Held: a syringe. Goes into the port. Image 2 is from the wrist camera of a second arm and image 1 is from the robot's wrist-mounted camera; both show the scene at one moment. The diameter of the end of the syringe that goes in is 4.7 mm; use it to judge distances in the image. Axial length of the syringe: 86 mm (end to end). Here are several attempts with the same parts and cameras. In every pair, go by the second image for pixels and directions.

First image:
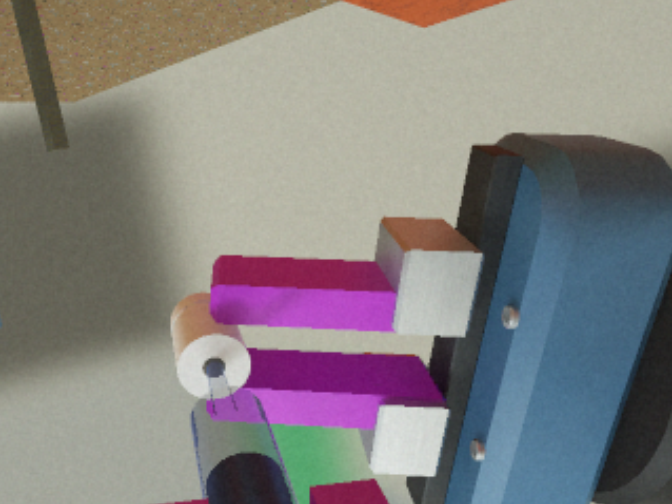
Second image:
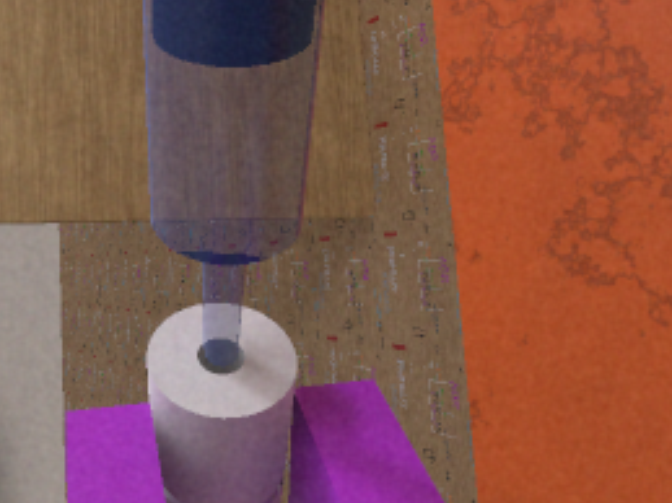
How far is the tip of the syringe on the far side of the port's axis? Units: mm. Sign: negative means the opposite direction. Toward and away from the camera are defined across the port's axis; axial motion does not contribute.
0
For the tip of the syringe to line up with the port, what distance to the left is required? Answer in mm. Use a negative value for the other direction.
0

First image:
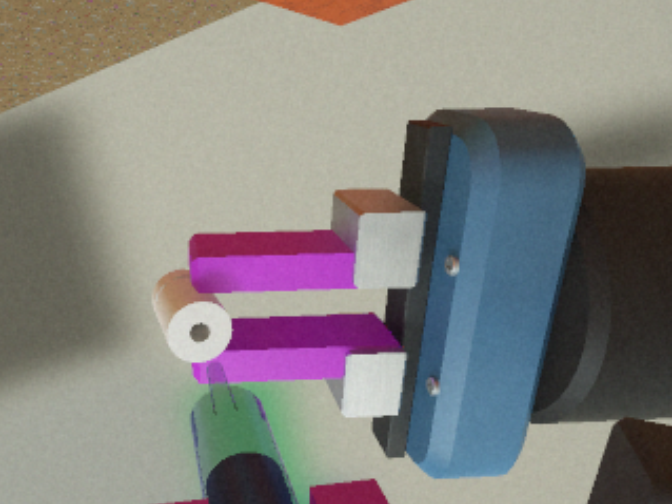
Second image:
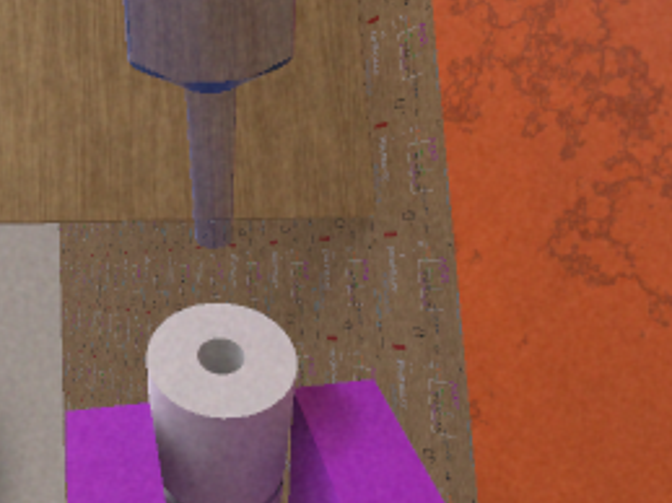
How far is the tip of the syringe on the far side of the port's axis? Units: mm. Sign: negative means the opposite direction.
0
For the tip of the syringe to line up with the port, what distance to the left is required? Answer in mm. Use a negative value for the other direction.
-1
